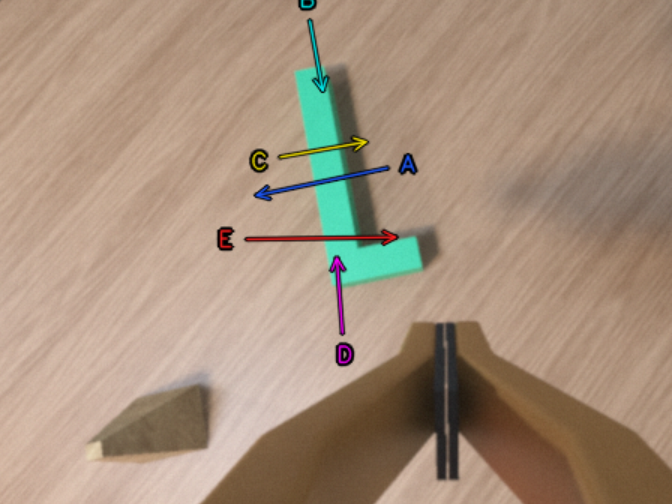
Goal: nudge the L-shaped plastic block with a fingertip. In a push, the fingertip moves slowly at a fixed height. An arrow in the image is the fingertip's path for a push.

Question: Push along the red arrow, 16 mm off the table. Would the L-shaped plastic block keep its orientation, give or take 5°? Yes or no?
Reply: No
